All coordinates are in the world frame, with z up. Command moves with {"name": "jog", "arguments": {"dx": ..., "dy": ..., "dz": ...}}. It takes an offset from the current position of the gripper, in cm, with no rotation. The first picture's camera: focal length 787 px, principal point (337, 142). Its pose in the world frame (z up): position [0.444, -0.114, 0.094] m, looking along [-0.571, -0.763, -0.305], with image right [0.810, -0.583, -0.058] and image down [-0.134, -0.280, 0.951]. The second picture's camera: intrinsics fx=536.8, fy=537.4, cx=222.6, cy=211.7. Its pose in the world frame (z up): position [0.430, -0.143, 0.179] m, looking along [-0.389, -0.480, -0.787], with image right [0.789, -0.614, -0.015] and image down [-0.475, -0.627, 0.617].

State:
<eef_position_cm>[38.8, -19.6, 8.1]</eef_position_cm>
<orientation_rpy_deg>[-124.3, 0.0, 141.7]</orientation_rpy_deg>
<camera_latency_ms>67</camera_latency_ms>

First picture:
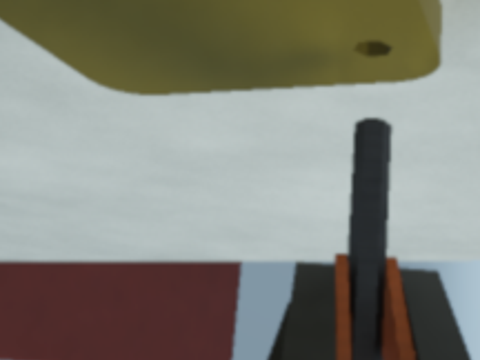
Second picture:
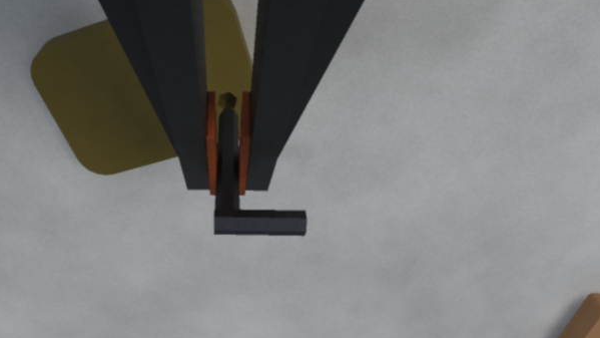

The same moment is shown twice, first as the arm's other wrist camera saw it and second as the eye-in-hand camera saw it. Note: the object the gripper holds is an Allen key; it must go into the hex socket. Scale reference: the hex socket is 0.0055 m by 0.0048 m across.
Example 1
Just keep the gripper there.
{"name": "jog", "arguments": {"dx": 0.0, "dy": 0.0, "dz": 0.0}}
